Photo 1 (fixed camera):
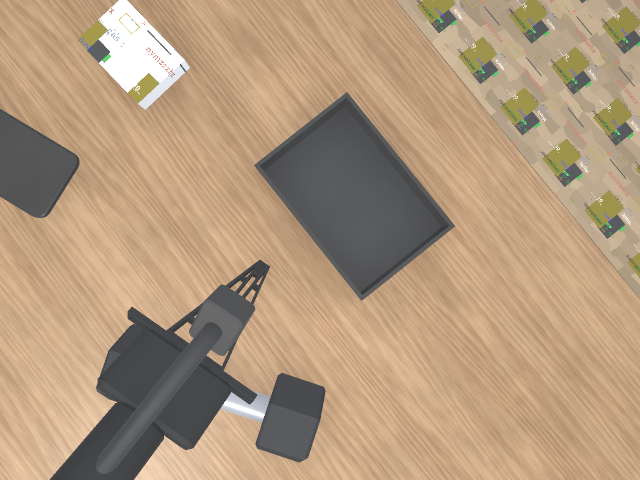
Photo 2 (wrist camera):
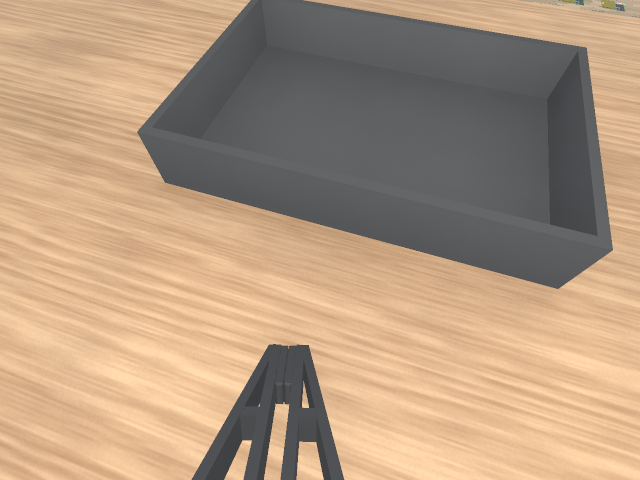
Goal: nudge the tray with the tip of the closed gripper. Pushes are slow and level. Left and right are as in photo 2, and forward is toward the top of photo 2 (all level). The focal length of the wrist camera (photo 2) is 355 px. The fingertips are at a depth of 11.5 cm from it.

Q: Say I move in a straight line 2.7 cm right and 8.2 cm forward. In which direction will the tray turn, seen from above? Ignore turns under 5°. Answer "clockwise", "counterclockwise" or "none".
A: none
